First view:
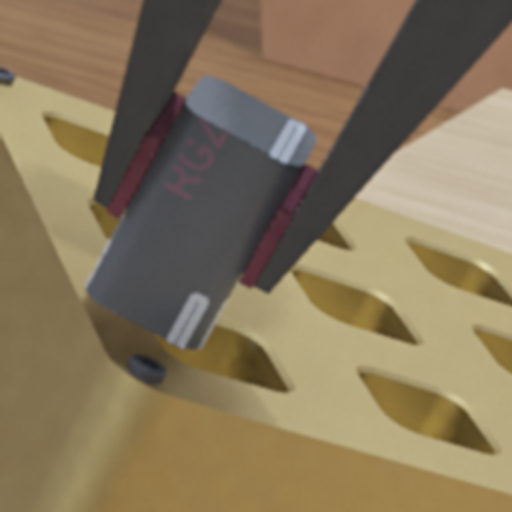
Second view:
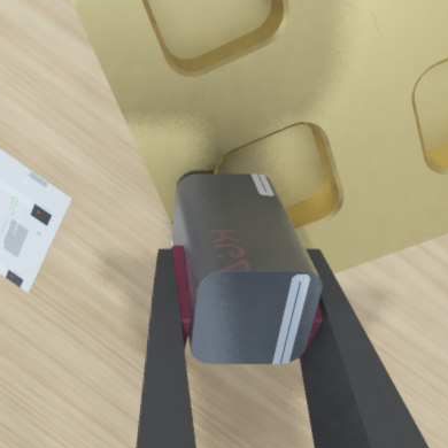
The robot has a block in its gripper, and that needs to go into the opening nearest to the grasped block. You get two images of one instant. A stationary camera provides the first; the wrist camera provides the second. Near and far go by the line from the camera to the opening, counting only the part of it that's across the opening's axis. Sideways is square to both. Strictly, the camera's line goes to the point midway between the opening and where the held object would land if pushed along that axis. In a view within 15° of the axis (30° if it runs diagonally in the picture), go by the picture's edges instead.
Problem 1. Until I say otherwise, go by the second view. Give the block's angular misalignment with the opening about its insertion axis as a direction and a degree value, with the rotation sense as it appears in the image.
clockwise 25.6 deg
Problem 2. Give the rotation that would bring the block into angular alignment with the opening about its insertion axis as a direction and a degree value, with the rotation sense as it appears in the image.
anticlockwise 25.6 deg
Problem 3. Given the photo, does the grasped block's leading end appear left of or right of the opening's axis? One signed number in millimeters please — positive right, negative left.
-13.2
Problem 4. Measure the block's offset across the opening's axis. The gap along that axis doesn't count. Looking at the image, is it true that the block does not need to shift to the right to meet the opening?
No
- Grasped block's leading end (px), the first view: (152, 302)
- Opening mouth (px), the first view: (218, 345)
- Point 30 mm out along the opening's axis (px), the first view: (300, 183)
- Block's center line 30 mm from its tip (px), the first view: (239, 143)
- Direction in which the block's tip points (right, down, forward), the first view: [-0.51, 0.81, 0.28]
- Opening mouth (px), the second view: (279, 187)
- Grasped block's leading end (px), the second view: (220, 217)
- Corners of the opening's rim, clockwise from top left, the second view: (210, 162), (317, 117), (345, 211), (245, 250)
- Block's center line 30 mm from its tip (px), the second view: (248, 304)
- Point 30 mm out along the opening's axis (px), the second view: (316, 255)
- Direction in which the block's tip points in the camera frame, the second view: [0.00, -0.60, 0.80]
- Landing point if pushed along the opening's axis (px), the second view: (218, 210)
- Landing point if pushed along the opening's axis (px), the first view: (142, 321)
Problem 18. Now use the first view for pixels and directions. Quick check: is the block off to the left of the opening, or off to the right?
It's off to the left.
